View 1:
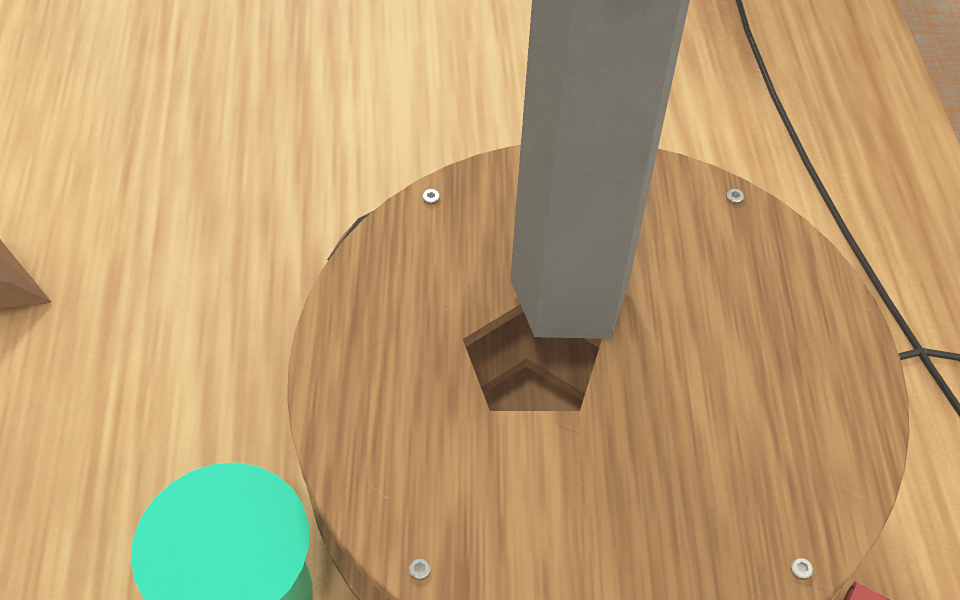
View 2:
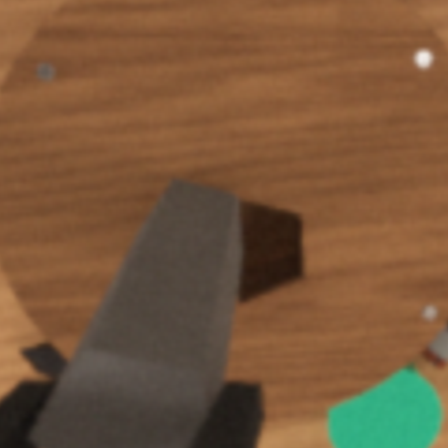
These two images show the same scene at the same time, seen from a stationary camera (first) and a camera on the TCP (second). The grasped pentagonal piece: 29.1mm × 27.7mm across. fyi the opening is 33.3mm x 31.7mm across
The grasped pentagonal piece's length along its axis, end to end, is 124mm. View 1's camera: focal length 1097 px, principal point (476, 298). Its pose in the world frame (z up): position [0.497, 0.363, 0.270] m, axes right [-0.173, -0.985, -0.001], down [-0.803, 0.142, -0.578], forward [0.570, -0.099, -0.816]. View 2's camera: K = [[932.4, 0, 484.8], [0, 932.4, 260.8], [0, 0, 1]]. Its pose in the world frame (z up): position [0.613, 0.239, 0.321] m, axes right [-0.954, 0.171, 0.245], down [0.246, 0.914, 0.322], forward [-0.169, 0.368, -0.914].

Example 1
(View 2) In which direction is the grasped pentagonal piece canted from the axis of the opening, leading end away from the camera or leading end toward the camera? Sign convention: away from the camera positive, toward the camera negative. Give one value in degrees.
+1
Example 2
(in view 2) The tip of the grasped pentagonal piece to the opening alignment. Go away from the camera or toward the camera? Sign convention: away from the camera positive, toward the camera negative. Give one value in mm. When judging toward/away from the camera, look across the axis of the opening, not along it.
+7.5
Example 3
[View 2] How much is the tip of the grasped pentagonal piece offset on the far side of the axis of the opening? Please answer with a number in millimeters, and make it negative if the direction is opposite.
-7.5
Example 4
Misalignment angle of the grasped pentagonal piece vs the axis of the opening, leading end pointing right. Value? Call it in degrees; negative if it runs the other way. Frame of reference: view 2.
+3
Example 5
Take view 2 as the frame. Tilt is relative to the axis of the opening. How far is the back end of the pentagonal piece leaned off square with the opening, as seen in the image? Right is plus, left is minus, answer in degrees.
-3°
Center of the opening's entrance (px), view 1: (533, 358)
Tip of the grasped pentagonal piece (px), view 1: (570, 296)
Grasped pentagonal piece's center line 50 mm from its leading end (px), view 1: (592, 146)
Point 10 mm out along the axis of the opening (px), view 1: (534, 334)
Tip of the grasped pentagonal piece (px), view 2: (195, 226)
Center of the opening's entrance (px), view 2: (254, 250)
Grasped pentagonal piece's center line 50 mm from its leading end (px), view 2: (176, 283)
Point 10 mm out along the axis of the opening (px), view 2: (255, 261)
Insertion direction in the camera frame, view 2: [-0.25, -0.32, 0.91]
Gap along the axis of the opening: 2.9 mm
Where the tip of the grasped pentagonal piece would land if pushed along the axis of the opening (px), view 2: (196, 223)
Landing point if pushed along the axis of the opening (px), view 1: (569, 303)
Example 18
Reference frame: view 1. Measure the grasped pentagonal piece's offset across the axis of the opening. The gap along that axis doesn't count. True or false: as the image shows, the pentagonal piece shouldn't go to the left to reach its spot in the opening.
False
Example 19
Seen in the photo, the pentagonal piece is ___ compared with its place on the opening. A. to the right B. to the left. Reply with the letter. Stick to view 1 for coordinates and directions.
A
